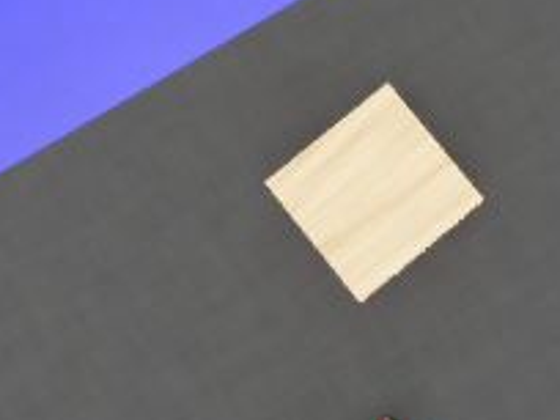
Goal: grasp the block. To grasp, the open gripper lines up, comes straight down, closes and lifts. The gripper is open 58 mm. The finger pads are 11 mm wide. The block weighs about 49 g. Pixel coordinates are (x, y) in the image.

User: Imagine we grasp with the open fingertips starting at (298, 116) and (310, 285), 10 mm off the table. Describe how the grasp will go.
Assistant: It slips out as the fingers close.
